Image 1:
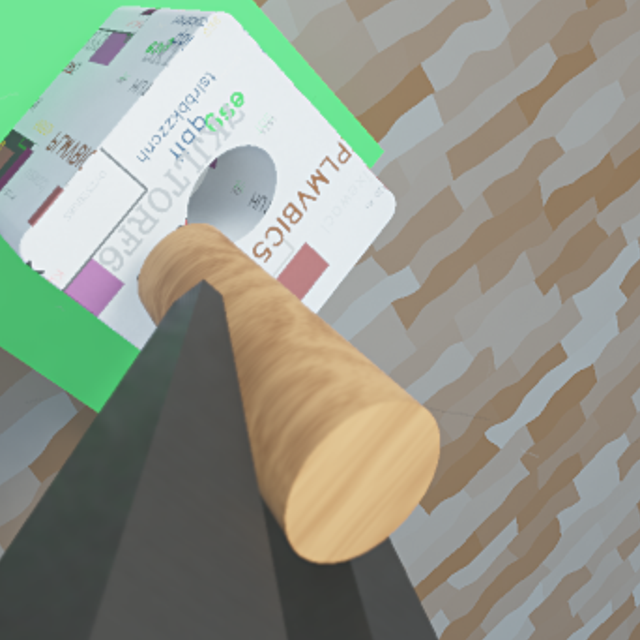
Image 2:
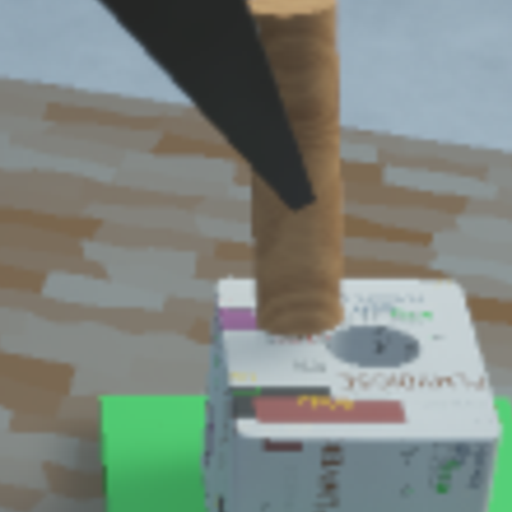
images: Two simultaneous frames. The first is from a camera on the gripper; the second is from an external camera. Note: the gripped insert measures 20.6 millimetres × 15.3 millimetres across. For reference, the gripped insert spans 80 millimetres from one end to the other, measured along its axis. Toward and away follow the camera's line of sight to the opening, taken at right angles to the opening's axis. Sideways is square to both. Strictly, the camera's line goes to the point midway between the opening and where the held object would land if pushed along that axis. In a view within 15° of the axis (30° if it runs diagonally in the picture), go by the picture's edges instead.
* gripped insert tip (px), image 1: (183, 270)
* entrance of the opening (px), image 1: (232, 196)
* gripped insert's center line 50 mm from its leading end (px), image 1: (271, 373)
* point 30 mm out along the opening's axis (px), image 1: (310, 232)
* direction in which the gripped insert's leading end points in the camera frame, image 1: [-0.31, -0.24, 0.92]
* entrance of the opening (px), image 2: (373, 346)
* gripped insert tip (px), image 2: (299, 321)
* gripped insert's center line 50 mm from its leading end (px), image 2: (294, 125)
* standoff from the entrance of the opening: 6.1 mm
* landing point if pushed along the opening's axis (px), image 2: (297, 342)
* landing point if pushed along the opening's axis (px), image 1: (171, 261)
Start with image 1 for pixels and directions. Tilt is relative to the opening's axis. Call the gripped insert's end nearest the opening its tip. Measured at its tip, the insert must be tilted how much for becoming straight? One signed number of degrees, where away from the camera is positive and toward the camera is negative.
-8°
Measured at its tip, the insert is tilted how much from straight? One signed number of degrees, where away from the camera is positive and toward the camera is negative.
+8°
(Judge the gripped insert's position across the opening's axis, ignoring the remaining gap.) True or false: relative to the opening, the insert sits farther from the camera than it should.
False
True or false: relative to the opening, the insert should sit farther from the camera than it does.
True
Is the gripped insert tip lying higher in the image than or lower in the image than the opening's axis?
lower
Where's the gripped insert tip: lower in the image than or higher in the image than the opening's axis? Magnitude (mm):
lower, 17.4 mm
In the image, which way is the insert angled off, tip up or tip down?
Tip up
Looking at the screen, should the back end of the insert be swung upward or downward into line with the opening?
upward
